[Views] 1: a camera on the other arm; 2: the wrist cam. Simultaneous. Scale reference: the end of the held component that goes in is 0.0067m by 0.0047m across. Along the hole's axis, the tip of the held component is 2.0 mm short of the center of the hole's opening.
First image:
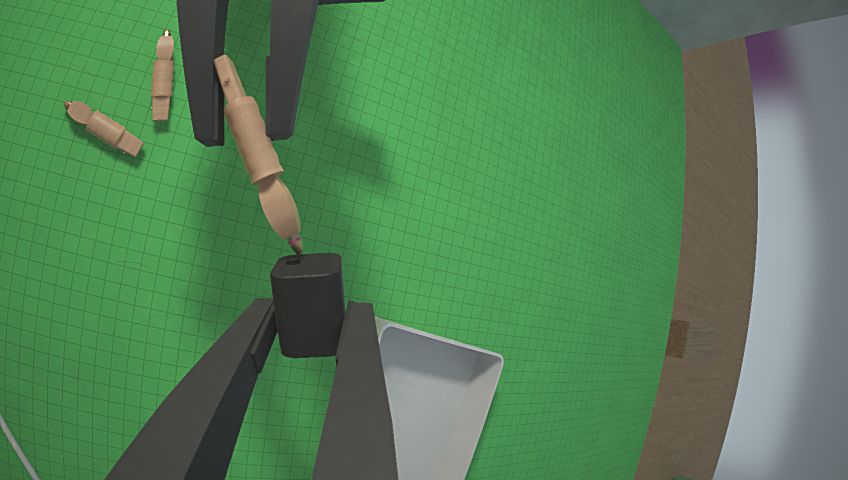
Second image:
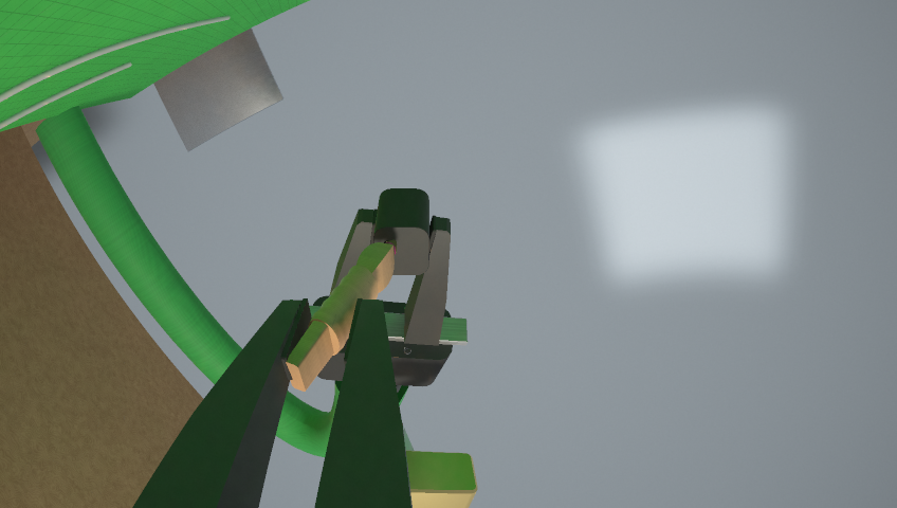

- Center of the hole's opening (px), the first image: x=293, y=262
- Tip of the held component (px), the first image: x=300, y=253
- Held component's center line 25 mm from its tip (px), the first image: x=271, y=186
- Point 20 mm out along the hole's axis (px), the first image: x=288, y=203
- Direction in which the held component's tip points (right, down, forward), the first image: [0.38, 0.91, 0.18]
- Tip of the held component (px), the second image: x=394, y=243
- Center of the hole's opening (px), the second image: x=389, y=246
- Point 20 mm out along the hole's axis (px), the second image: x=386, y=281
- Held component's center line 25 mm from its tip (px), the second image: x=366, y=279
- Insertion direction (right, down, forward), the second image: [-0.04, -0.66, 0.75]
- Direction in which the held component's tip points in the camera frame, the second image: [0.31, -0.54, 0.78]
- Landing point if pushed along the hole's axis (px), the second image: x=394, y=240
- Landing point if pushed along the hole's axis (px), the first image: x=300, y=258
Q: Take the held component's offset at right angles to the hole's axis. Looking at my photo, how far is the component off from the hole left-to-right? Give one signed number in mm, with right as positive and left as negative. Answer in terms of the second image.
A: +2 mm
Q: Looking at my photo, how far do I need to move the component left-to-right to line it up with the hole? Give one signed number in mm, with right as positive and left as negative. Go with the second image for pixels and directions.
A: -2 mm
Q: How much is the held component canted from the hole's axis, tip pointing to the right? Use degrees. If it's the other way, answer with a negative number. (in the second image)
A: 20.9
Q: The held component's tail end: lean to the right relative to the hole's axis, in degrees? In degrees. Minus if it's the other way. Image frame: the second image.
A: -20.9
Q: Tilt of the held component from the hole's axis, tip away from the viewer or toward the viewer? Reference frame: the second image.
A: Away
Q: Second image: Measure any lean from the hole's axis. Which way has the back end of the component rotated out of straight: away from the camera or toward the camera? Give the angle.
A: Toward the camera, 3.6°
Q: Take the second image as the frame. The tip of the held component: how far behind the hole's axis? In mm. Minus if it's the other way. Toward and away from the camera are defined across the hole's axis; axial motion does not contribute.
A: -4
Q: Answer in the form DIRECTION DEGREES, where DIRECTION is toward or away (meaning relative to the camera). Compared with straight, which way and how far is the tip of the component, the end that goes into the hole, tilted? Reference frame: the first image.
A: toward 8.7
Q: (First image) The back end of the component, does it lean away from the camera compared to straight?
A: Yes
